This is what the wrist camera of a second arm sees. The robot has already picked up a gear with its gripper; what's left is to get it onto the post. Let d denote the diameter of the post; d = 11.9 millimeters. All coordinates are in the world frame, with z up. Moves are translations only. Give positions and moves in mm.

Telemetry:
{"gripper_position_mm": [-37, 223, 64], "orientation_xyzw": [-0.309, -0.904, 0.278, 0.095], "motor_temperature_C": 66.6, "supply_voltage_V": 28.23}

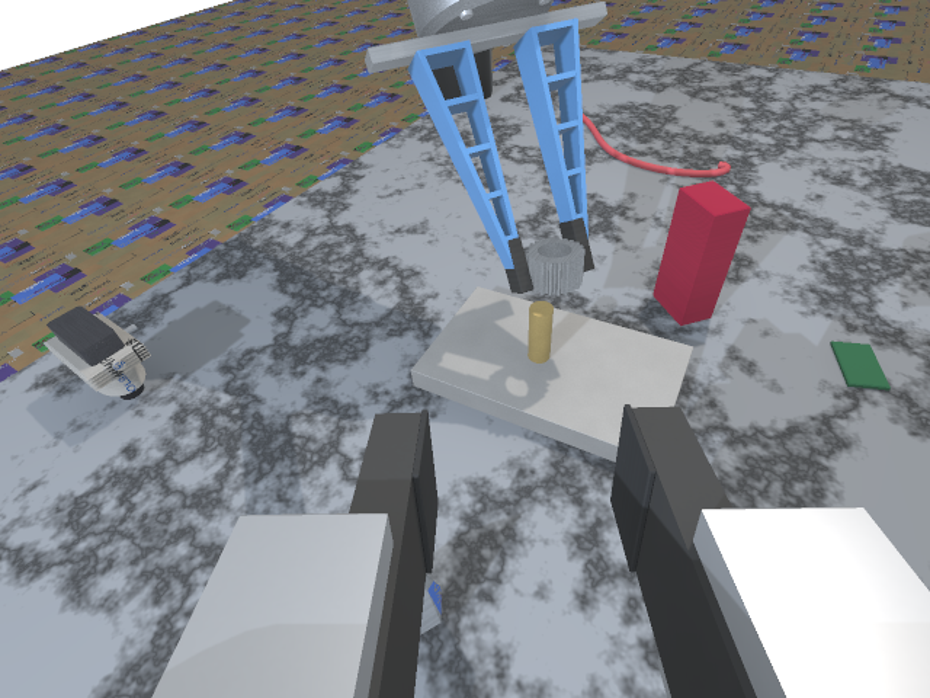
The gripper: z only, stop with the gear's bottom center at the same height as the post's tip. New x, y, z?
[-37, 223, 46]

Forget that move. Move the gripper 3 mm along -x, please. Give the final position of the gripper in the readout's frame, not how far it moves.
[-40, 223, 64]
